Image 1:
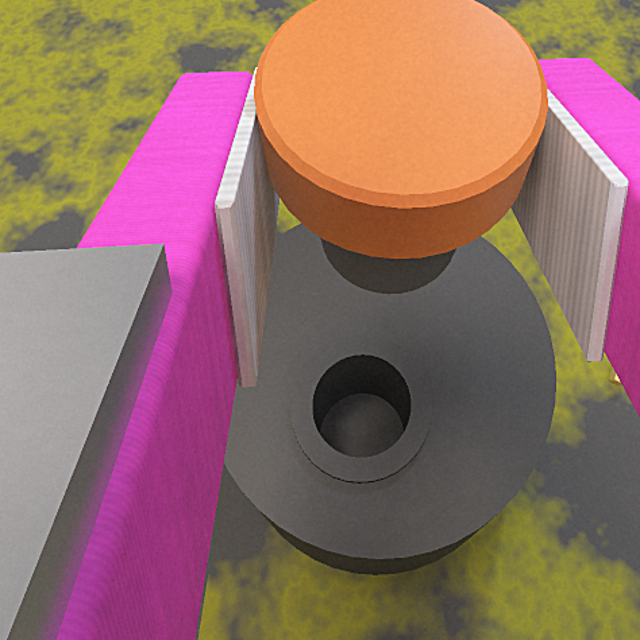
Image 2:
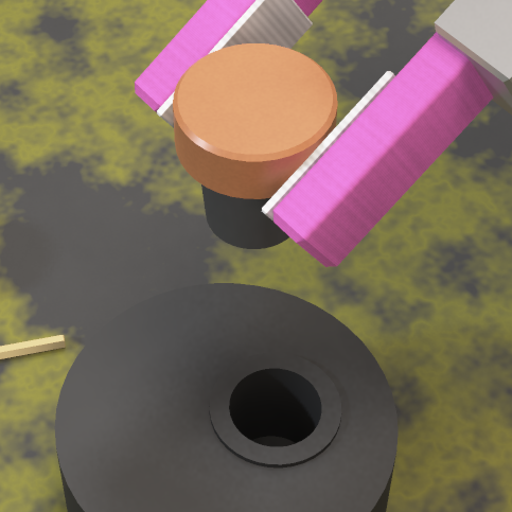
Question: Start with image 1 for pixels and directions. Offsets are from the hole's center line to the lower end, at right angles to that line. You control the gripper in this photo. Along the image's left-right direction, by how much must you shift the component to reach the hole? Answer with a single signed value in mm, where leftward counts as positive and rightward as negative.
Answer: +4.2 mm

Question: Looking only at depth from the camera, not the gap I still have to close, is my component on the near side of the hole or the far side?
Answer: It's on the far side.

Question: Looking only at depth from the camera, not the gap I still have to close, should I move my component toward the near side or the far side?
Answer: Toward the near side.
